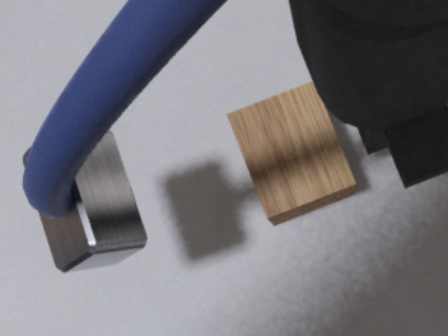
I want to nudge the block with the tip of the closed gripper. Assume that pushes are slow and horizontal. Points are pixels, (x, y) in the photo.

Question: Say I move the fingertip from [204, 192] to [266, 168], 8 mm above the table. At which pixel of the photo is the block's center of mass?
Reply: [293, 155]

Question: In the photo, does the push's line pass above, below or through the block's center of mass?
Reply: Through it

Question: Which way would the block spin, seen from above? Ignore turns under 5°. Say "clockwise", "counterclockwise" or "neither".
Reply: neither
